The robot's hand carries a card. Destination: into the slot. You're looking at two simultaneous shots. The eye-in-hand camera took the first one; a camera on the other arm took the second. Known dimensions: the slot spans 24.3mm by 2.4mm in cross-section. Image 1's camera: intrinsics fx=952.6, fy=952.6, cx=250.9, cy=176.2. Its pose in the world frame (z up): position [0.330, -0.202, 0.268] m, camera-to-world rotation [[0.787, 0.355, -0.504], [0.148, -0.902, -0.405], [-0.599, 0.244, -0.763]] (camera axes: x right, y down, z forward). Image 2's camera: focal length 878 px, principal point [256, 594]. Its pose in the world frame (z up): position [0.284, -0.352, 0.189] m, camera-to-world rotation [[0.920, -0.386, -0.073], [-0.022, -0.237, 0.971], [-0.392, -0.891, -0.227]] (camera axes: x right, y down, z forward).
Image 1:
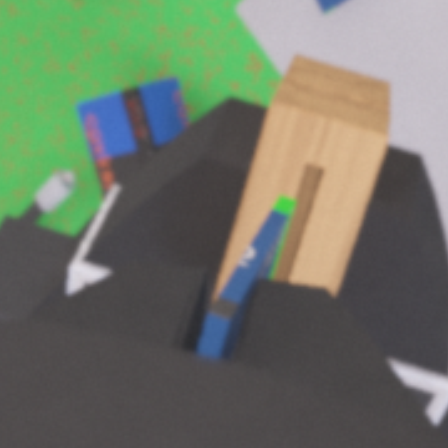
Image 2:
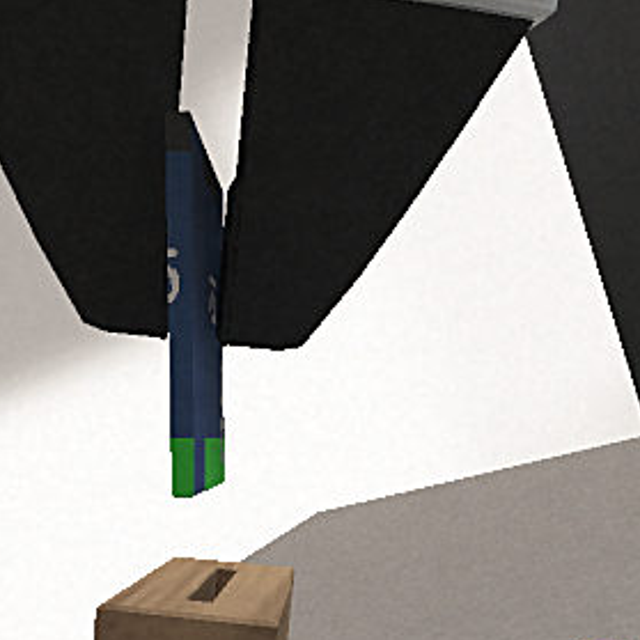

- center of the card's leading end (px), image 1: [262, 282]
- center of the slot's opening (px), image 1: [289, 248]
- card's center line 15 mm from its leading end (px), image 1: [233, 338]
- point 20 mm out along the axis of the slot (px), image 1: [271, 317]
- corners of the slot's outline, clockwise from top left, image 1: [306, 163], [324, 169], [272, 329], [256, 323]
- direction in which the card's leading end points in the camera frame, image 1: [0.23, -0.31, 0.92]
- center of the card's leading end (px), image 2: [201, 489]
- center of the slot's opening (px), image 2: [214, 582]
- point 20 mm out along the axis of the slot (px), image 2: [230, 389]
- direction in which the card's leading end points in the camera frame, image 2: [0.00, 0.98, 0.18]
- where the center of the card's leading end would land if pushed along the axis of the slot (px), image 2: [193, 581]
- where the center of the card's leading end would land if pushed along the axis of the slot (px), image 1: [272, 252]
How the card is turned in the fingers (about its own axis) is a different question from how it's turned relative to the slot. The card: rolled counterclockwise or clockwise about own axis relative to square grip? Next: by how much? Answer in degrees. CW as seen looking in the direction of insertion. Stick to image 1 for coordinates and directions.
clockwise, 10°
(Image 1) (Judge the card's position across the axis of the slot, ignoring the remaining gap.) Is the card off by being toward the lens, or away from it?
Away from the lens, 1 mm.
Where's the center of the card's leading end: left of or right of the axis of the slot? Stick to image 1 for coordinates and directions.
left
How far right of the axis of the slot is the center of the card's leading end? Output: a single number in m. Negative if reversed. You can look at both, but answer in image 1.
-0.002
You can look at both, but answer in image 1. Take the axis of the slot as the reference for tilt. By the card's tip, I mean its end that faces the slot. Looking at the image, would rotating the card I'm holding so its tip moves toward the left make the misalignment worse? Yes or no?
No
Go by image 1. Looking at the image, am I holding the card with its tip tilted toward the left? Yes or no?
No
